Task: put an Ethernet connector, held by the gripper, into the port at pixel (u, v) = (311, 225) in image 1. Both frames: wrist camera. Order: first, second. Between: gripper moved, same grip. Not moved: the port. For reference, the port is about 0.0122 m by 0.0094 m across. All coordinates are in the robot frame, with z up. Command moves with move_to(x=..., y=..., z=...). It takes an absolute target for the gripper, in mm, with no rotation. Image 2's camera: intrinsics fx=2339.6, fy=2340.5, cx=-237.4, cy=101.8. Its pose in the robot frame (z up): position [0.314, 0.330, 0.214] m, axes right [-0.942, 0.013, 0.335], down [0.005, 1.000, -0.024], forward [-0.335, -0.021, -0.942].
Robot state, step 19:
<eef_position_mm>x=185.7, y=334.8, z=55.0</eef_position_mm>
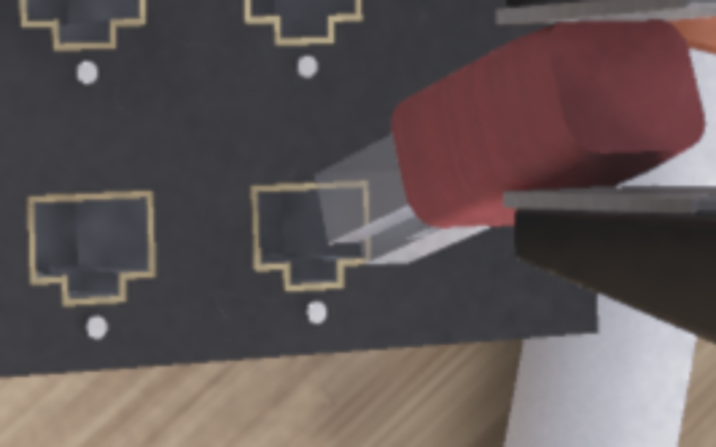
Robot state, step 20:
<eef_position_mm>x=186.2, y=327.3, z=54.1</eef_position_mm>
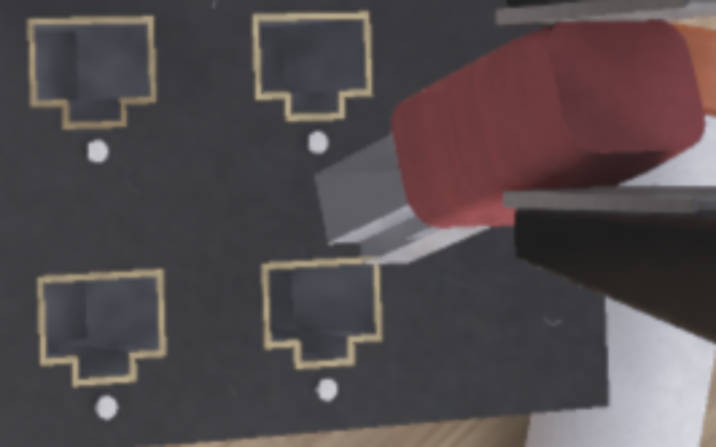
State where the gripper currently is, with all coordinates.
x=186.2, y=327.3, z=54.1
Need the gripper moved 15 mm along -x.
move_to(x=171.2, y=327.3, z=54.1)
